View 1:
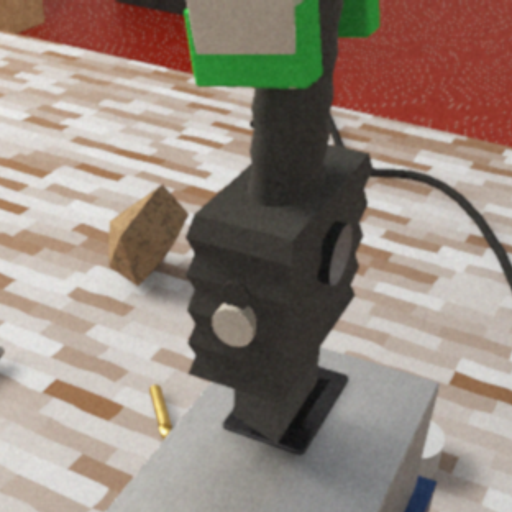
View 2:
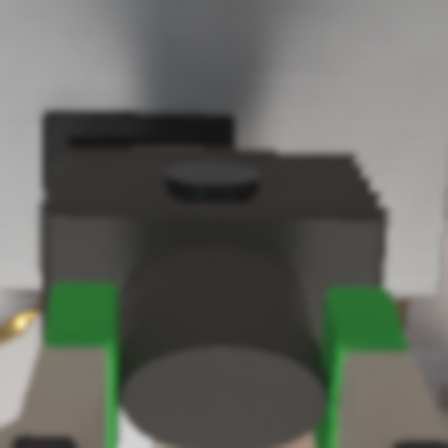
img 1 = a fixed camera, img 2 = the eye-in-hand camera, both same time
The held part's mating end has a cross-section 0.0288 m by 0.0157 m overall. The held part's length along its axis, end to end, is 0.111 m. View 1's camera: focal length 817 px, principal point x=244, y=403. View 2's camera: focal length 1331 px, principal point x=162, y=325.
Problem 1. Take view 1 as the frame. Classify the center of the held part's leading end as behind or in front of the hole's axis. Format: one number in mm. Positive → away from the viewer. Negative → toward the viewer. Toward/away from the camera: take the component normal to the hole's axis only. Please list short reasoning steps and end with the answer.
View 1: tip at x=272, y=406, hole at x=288, y=398
View 2: tip at x=202, y=185, hole at x=137, y=176
Let g be the gap along the axis, d the offset away from view 1's camera, and s the offset to the right in view 1
s ≈ -4.5 mm
In view 1 it looks -2.4 mm out along the axis: 0.76 g + 0.65 d + 0.01 s = -2.4
In view 2 it looks 12.9 mm across the axis (right is positive): -0.9 d - 0.43 s = 12.9
Solving: g = 7.3 mm, d = -12.2 mm
Answer: -12.2
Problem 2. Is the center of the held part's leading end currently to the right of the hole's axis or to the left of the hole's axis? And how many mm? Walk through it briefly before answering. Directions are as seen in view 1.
Tip at x=272, y=406, hole at x=288, y=398
Gap along the axis ≈ 7.2 mm
Pushed straight in, it lands at x=270, y=424
Its miss has a component of 15.2 px to the left
Scale that way ≈ 3.37 px/mm
Offset = 15.2 / 3.37 = 4.5 mm
Answer: left, 4.5 mm
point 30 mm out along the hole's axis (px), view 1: x=295, y=317
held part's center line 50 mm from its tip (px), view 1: x=282, y=252
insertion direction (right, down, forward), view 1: [-0.03, 0.76, 0.65]
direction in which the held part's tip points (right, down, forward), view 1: [-0.03, 0.76, 0.65]
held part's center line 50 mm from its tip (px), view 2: x=209, y=257
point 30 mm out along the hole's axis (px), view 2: x=134, y=213
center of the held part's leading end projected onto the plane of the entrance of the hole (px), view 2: x=201, y=176
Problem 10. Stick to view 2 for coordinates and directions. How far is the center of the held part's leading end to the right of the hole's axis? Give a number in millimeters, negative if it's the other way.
+13.0
